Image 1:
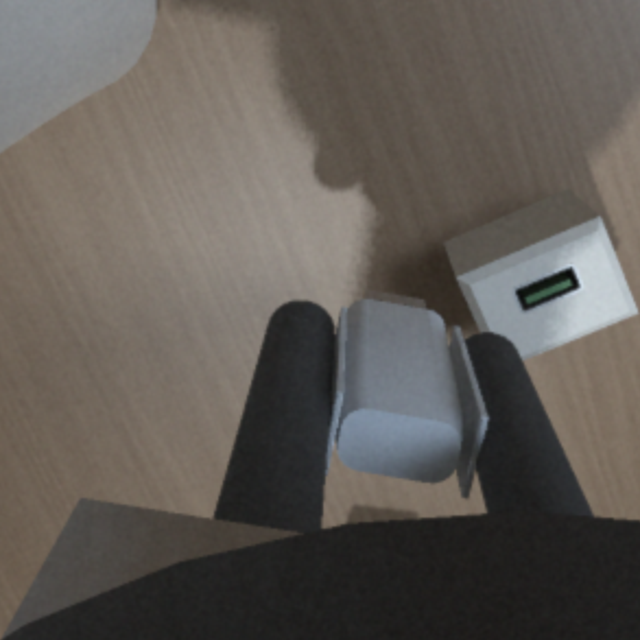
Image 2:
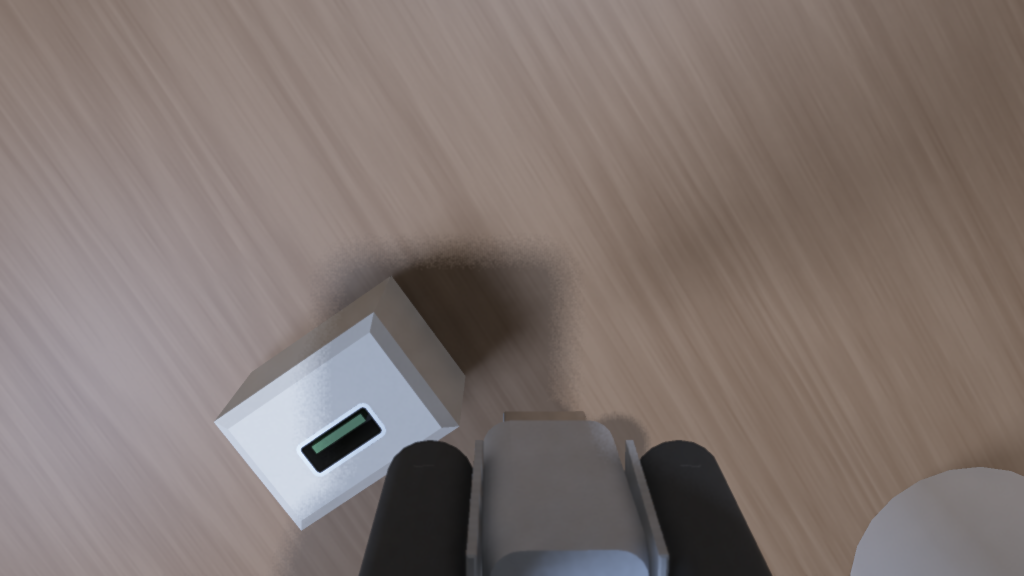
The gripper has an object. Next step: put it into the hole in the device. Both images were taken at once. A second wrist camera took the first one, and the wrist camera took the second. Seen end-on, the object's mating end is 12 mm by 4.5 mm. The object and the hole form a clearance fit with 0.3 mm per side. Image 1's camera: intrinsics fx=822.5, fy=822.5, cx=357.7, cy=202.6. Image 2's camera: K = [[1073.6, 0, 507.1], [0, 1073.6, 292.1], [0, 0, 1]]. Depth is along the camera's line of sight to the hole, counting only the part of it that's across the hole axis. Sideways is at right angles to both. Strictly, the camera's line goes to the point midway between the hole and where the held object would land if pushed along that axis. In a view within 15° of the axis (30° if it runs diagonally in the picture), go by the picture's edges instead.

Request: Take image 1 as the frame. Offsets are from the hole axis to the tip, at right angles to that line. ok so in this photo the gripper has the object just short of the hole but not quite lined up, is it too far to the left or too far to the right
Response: too far to the left
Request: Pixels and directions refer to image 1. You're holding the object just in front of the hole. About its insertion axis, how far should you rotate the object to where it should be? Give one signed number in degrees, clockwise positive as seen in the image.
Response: -35°
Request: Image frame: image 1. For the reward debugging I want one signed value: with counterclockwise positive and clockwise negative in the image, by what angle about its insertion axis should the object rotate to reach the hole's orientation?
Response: 35°
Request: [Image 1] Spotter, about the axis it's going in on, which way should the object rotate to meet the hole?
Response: Counterclockwise
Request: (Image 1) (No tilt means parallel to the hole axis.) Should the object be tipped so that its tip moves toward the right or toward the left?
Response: Its tip should move toward the left.
